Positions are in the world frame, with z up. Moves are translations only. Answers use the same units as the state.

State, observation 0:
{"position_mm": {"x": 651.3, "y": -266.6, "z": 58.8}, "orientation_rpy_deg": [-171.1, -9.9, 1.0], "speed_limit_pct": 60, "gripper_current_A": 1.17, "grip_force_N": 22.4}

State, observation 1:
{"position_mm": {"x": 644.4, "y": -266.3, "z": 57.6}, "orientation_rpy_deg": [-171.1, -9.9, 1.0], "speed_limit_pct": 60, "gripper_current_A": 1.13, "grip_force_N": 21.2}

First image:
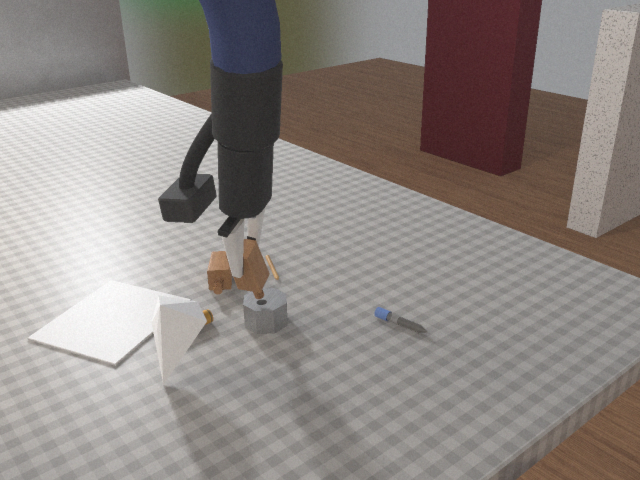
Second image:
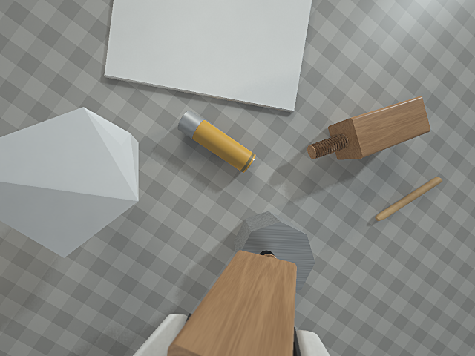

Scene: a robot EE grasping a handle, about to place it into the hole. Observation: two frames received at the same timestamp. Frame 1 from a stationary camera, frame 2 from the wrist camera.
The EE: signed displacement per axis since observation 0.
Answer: {"x": -6.9, "y": 0.3, "z": -1.2}
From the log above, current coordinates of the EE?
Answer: {"x": 644.4, "y": -266.3, "z": 57.6}
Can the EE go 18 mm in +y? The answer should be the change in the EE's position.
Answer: {"x": 0.0, "y": 18.0, "z": 0.0}
